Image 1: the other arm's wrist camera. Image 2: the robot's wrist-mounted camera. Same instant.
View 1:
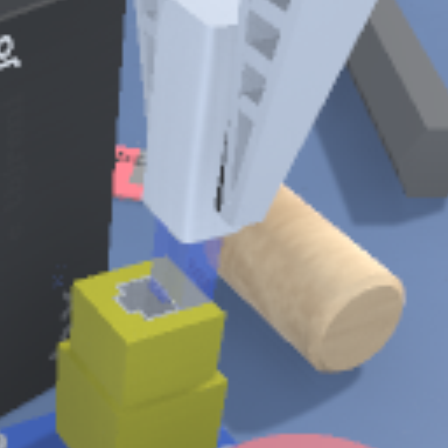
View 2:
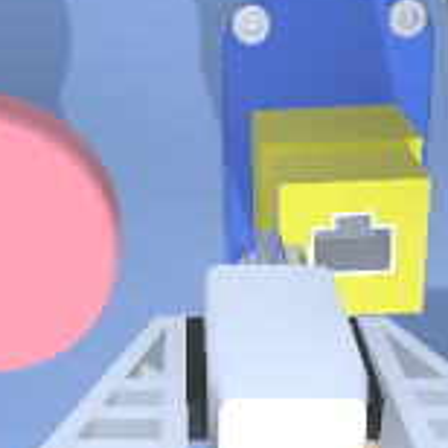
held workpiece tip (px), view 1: [181, 290]
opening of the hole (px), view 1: [148, 297]
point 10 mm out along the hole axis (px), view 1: [152, 253]
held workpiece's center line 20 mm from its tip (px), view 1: [194, 189]
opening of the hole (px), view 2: [352, 250]
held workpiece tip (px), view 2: [260, 265]
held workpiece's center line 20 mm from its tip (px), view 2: [270, 322]
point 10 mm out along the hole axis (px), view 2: [362, 274]
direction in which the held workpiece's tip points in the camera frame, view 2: [0.01, -0.44, 0.90]
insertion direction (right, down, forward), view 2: [0.01, -0.44, 0.90]
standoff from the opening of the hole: 11.9 mm
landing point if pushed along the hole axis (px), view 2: [255, 237]
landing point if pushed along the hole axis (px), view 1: [174, 342]
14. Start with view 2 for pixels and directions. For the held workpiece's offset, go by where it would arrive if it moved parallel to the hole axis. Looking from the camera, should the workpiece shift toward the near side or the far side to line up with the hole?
Far side
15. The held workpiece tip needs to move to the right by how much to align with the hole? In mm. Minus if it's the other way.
14.0
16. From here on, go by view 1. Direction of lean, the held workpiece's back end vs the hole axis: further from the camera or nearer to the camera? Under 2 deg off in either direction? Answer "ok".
ok
